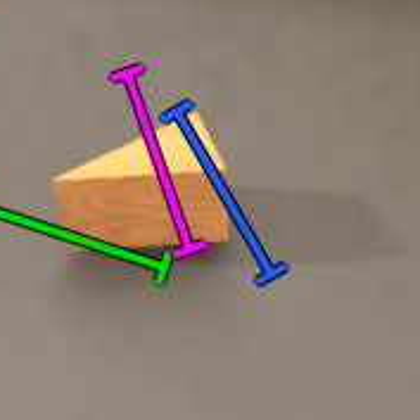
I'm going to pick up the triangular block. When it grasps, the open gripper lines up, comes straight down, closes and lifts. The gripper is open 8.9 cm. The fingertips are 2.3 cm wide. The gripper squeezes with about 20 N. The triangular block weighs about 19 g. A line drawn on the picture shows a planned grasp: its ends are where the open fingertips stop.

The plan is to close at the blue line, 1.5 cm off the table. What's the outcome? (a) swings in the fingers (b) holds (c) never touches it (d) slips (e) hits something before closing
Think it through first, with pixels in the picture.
Open fingertips: (176, 111) and (271, 274)
Way in: clear.
The fingers overlap it by 2.1 cm from their tips.
Width at the pads: 3.1 cm
Once gripped, the pads press on it head-on.
Weight: about 19 g
Center of mass: (164, 190), 1.6 cm horizontally from the middle of where it's gripped
The pads can hold that.
Answer: b
